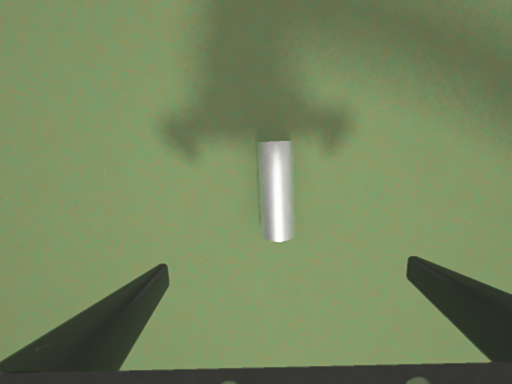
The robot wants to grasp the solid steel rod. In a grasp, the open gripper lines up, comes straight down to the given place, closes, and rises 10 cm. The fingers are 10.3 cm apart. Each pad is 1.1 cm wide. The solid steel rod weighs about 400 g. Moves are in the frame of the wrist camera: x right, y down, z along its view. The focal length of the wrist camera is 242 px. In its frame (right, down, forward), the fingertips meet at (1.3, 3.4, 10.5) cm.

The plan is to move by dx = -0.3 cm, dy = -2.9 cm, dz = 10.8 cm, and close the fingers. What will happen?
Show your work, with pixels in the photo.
Open fingertips: (209, 199) and (326, 195)
Their height above the table: 0.7 cm
Way in: clear.
The fingers overlap it by 2.1 cm from their tips.
Width at the pads: 2.9 cm
Once gripped, the pads press on it head-on.
Weight: about 400 g
Center of mass: (276, 190), 0.8 cm horizontally from the middle of where it's gripped
The pads can hold that.
Answer: It's held firmly, and lifts cleanly.
